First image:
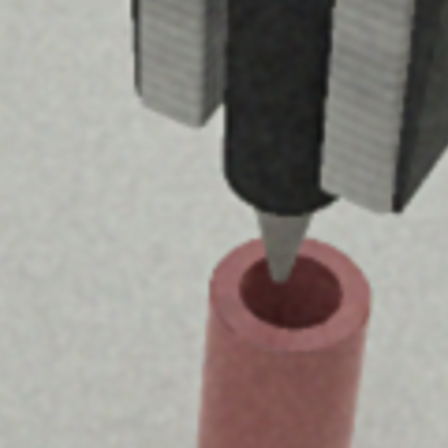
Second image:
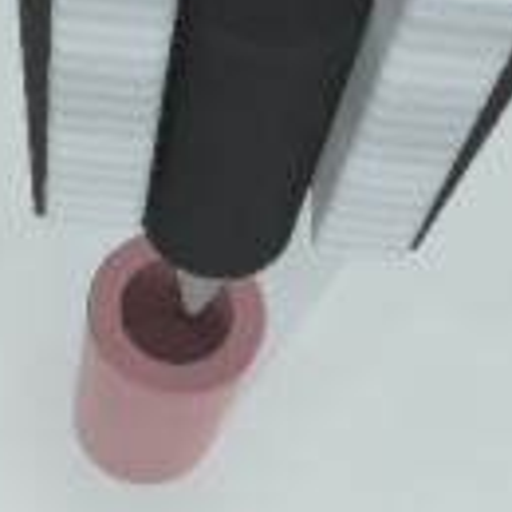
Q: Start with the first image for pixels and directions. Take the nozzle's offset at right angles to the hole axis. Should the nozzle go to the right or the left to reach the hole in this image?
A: The right
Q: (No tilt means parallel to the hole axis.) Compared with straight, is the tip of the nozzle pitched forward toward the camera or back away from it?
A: The tip is pitched back away from the camera.
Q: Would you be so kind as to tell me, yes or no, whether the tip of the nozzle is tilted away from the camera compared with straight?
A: Yes
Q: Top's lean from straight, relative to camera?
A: 5° toward the camera.
